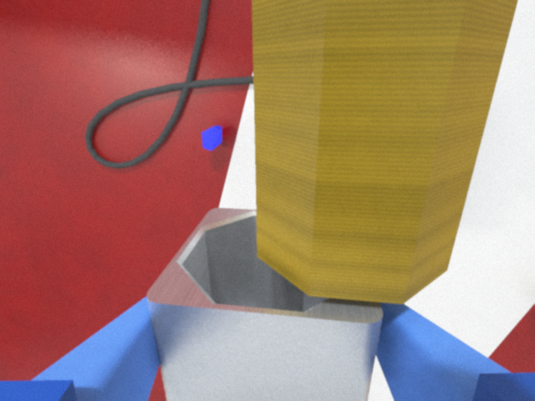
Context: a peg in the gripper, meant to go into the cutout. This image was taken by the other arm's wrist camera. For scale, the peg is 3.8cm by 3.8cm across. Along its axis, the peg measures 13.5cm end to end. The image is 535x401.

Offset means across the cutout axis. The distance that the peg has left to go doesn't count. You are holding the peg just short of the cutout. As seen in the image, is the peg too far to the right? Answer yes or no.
Yes
